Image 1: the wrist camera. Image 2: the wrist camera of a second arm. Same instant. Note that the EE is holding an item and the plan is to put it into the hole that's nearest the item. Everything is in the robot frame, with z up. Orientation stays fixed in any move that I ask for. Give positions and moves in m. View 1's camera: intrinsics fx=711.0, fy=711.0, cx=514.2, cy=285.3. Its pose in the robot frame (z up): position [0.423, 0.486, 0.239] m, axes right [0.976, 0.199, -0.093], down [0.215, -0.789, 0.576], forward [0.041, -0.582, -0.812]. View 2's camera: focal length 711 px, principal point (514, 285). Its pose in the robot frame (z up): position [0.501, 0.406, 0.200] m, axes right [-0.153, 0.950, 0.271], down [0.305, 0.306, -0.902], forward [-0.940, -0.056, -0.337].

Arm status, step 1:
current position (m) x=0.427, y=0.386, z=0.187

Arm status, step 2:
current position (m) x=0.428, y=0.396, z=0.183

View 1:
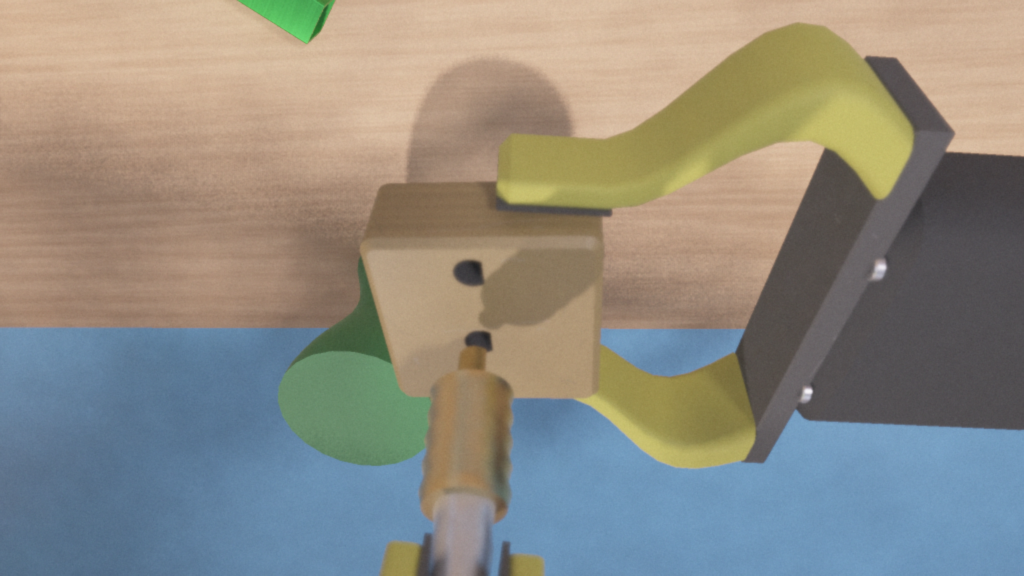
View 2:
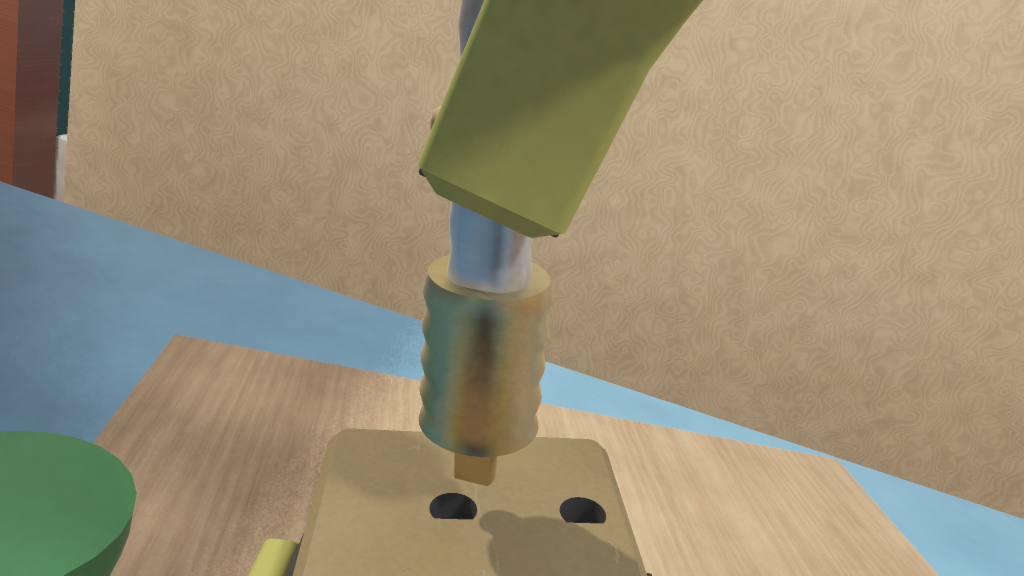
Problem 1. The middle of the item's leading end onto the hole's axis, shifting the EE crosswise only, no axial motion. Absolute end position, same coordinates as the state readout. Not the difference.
x=0.429, y=0.394, z=0.183
